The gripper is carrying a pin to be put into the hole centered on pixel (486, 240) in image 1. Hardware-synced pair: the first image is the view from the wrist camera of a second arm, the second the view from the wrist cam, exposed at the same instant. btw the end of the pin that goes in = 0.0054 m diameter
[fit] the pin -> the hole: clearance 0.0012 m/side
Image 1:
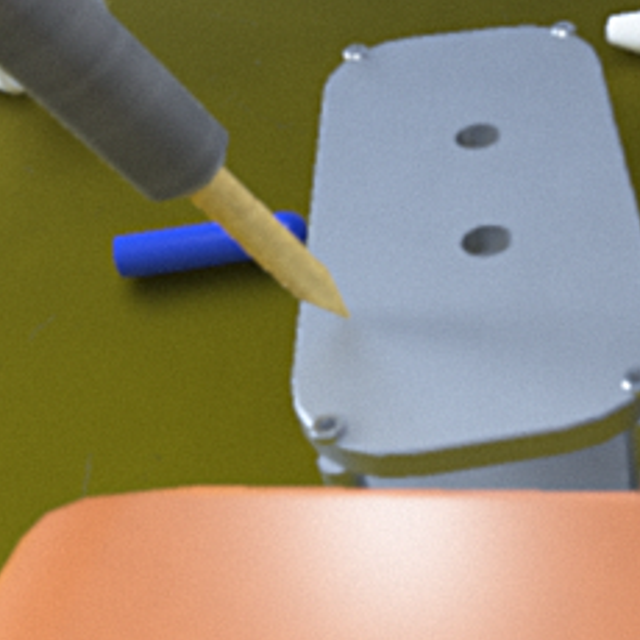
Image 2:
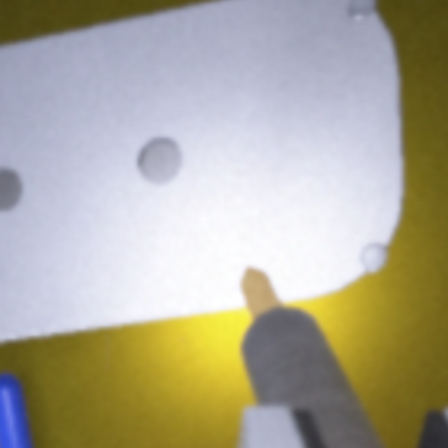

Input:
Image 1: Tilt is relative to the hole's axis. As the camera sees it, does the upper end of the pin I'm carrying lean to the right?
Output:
No
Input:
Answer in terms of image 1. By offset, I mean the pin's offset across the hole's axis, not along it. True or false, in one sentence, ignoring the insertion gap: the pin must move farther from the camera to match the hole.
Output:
True, it must move farther from the camera.
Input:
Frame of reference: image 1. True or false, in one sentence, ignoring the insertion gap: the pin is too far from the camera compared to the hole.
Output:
False, it is not too far from the camera.
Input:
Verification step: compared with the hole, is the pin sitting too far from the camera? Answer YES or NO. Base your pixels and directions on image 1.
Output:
NO
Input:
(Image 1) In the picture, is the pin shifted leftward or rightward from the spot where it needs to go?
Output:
It's shifted leftward.
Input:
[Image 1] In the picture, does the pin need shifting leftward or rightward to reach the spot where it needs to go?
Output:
It needs shifting rightward.
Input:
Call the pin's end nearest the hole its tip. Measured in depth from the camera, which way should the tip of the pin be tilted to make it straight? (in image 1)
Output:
Toward the camera
